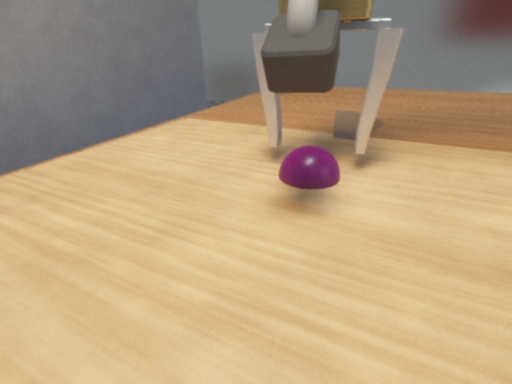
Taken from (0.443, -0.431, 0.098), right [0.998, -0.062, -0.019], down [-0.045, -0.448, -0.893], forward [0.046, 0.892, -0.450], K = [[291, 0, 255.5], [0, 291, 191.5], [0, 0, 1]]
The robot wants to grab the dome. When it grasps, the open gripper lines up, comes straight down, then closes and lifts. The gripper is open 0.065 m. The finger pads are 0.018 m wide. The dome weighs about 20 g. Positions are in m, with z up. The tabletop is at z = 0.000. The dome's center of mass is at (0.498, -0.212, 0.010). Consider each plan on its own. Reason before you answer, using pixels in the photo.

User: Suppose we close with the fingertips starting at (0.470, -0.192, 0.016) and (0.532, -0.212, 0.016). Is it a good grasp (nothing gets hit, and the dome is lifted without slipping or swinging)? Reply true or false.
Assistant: Open fingertips: (272, 151) and (350, 156)
Their height above the table: 0.016 m
Way in: clear.
The fingers overlap it by 0.009 m from their tips.
They meet a corner or a slope.
That's too steep for friction to hold.
Answer: false

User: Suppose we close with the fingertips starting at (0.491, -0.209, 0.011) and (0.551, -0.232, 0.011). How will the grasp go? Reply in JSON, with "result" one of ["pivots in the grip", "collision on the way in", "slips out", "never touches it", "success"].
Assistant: Open fingertips: (299, 162) and (384, 170)
Their height above the table: 0.011 m
Way in: a finger hits the dome at (300, 147).
Answer: {"result": "collision on the way in"}
